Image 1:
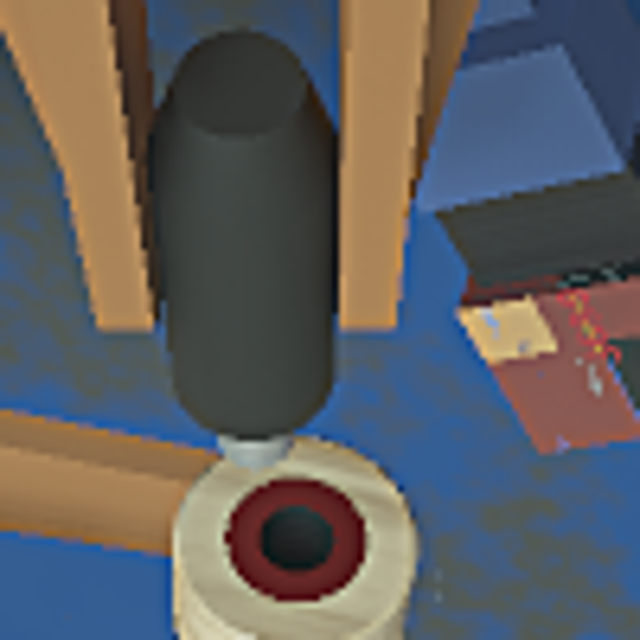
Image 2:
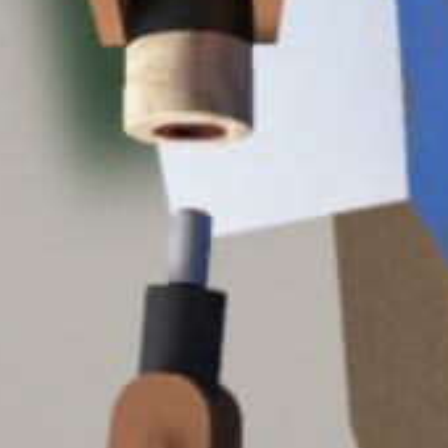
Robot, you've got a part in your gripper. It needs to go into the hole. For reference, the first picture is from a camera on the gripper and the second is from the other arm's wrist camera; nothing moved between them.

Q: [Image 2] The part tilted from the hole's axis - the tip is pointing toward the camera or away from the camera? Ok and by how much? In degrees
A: away, 2 degrees

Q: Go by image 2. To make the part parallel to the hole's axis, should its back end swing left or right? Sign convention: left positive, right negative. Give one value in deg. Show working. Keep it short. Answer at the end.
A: Tip at (193, 210)
20 mm back along its center line: (180, 356)
If it were straight, that would be at (192, 357)
The difference has a component of 12.0 px left
At about 7.42 px/mm, that's 12.0 / 7.42 = 1.6 mm
Its back end leans asin(1.6 / 20) = 5° that way, so its tip points right
Answer: -5

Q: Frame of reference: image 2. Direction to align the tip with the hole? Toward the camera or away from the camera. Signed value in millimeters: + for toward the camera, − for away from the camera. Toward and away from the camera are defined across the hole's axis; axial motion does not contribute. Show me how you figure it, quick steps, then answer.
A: Image 2: tip at (193, 210), hole at (189, 131)
Image 1: tip at (256, 439), hole at (296, 539)
Let g be the gap along the axis, d the offset away from image 2's camera, and s the offset to the right in image 2
s ≈ 0.6 mm
In image 2 it looks 10.8 mm out along the axis: 0.97 g + 0.25 d = 10.8
In image 1 it looks -3.5 mm across the axis (right is positive): 0.98 d + 0.2 s = -3.5
Solving: g = 12.1 mm, d = -3.7 mm
Answer: -3.7

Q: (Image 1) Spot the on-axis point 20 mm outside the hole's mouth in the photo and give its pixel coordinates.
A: (309, 404)

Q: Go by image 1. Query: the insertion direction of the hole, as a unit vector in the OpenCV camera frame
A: [-0.05, 0.31, 0.95]

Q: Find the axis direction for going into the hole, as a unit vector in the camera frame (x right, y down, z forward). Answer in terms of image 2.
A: [0.00, -0.99, 0.11]

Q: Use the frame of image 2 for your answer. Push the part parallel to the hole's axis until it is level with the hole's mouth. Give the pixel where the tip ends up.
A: (194, 125)

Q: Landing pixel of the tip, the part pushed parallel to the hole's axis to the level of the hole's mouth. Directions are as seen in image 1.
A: (252, 518)
